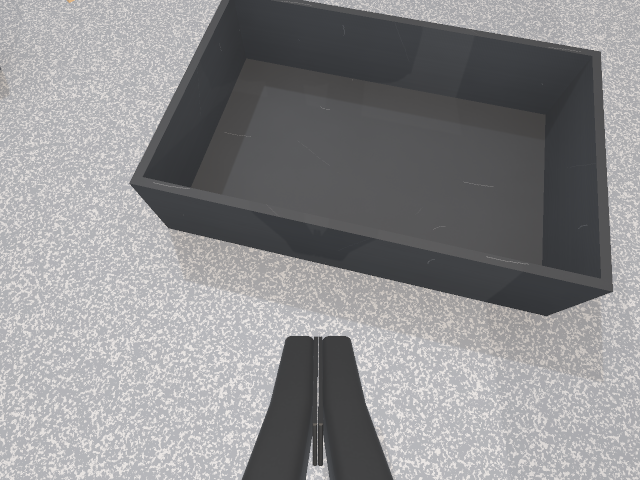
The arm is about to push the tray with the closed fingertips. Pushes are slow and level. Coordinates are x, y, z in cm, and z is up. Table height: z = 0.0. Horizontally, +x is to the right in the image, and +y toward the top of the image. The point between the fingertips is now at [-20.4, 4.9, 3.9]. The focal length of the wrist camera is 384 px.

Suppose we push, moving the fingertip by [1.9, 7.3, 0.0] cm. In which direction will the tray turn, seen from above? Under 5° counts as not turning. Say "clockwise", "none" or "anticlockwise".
none
